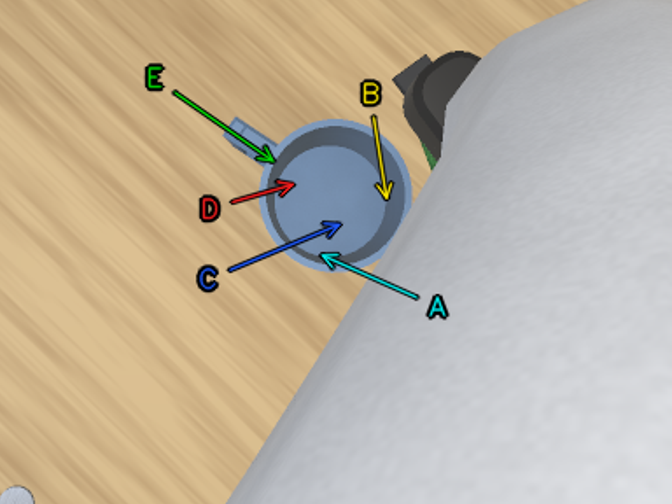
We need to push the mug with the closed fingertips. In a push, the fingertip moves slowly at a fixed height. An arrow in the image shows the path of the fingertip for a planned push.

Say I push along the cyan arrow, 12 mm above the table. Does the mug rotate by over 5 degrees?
Yes.

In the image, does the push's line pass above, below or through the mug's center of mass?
Below it

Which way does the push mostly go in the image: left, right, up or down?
left

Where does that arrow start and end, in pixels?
From [416, 297] to [322, 255]
